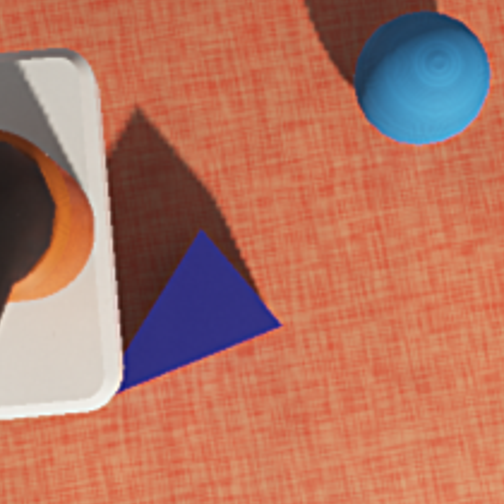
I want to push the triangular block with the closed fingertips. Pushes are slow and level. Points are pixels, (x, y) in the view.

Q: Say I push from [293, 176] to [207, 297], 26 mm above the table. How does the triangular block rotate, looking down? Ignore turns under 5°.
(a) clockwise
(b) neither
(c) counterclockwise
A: b
